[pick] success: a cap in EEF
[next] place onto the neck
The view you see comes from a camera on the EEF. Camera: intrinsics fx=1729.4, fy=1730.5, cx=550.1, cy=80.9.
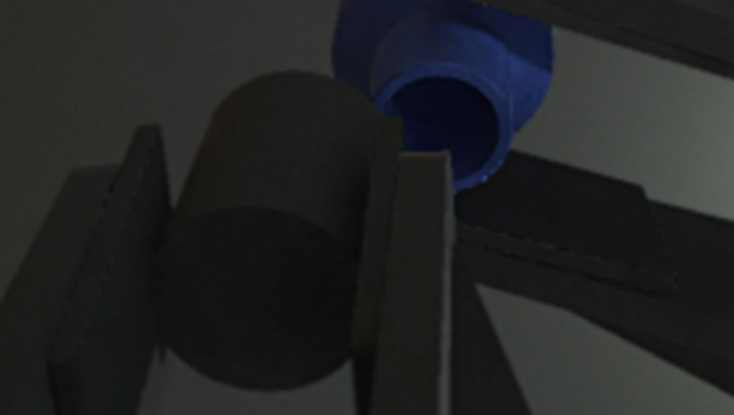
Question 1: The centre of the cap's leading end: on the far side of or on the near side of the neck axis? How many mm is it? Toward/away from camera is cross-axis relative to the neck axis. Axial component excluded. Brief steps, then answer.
Leading end at (301, 155), neck at (439, 130)
Gap along the axis ≈ 0.7 mm
Pushed straight on, it lands at (302, 152)
Its miss has a component of 39.0 px to the far side
Scale that way ≈ 8.68 px/mm
Offset = 39.0 / 8.68 = 4.5 mm
Answer: 4.5 mm to the far side
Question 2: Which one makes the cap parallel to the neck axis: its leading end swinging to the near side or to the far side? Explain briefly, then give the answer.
If it were straight, the cap would be seen about 29° from end-on
It's seen about 31° from end-on
Its rear end leans 31 - 29 = 2° to the far side, so its leading end points to the near side
Answer: Far side
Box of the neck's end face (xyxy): [365, 63, 513, 194]
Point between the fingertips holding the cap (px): (280, 218)
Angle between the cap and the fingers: 3 degrees
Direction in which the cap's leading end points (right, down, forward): [0.02, -0.46, 0.89]
